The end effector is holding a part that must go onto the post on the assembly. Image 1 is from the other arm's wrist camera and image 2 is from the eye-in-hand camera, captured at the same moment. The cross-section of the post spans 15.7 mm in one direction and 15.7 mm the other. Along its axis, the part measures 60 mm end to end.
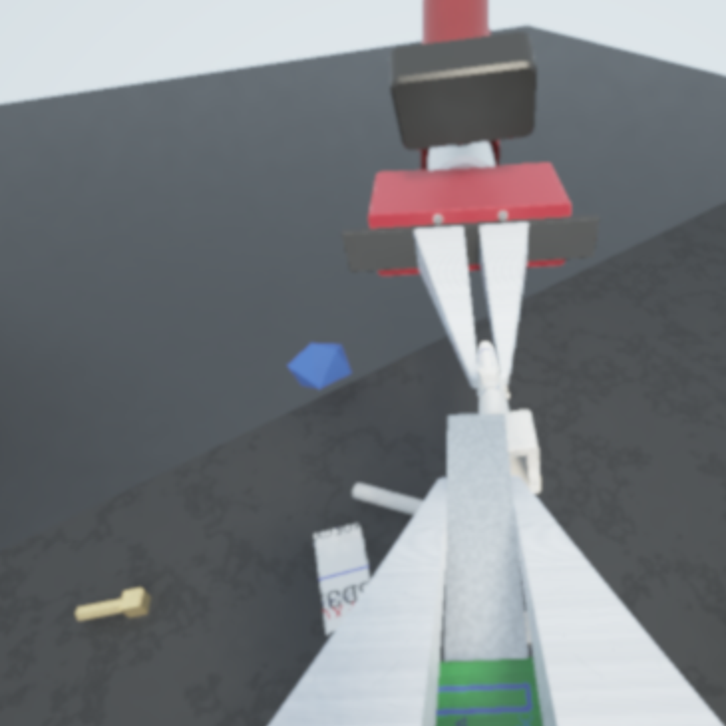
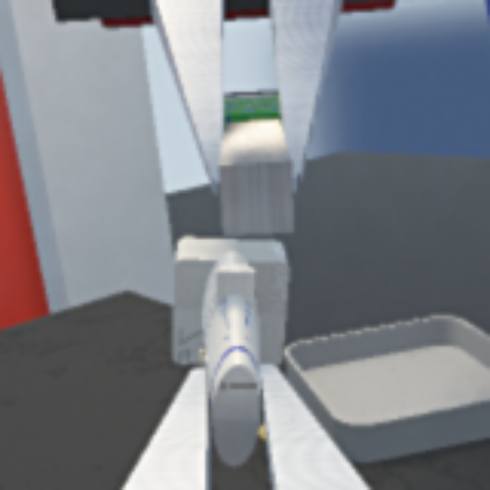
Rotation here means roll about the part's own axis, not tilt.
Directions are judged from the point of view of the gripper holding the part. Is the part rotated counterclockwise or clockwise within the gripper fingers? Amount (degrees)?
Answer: Clockwise, 6°
